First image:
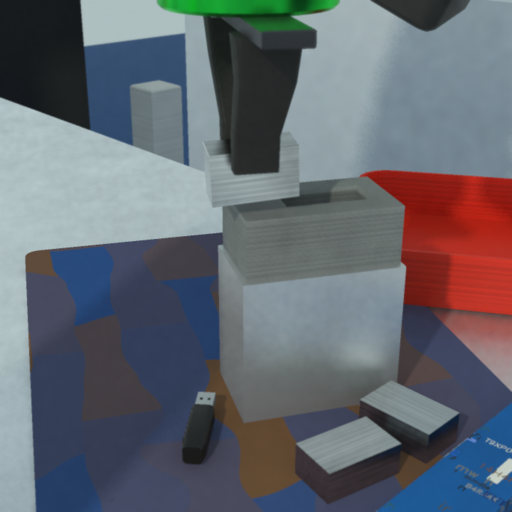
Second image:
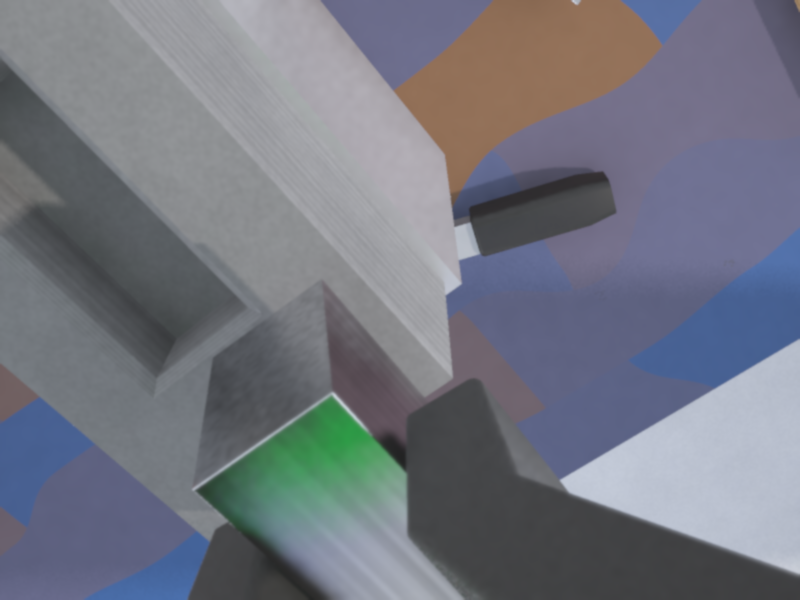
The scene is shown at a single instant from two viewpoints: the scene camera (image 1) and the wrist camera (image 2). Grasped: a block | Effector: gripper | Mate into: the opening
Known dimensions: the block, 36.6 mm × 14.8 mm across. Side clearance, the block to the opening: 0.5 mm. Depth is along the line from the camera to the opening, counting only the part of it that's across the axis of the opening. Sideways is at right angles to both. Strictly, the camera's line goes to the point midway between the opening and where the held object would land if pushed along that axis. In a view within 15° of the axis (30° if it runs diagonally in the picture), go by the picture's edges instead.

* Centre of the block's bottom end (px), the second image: [368, 428]
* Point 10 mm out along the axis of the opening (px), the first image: [324, 174]
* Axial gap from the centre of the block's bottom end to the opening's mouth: 8.4 mm
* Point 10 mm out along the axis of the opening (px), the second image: [48, 274]
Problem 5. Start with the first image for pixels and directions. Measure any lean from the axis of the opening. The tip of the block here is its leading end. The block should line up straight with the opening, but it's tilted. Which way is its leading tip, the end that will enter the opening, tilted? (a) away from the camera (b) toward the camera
a
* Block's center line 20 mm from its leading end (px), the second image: [387, 547]
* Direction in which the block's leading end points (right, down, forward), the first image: [0.04, 0.86, 0.50]
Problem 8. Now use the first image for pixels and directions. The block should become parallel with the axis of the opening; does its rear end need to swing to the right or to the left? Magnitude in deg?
Right, 2°
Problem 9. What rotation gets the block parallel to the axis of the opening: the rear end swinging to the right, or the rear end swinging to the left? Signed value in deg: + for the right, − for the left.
2
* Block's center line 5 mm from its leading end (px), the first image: [252, 183]
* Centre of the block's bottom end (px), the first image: [252, 194]
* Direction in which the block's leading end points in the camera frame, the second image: [-0.12, -0.43, 0.89]
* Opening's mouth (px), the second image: [81, 237]
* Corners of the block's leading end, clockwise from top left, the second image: [212, 356], [321, 278], [505, 490], [407, 553]
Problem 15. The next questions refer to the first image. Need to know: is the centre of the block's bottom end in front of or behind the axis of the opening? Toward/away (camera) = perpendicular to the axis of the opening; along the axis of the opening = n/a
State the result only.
In front
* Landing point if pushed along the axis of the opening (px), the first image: [252, 213]
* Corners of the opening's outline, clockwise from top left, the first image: [277, 193], [356, 186], [369, 197], [288, 205]
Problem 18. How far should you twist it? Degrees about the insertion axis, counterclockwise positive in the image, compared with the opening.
+3
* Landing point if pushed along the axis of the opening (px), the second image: [371, 389]
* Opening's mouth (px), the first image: [323, 195]
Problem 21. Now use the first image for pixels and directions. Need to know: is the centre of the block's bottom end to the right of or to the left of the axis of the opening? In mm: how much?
Left, 30.5 mm
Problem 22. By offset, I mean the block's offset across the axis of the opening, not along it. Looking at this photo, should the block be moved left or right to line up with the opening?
It should be moved right.
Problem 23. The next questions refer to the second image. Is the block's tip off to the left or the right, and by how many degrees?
The left, 7°
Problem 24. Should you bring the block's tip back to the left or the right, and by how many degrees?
The right, 7°
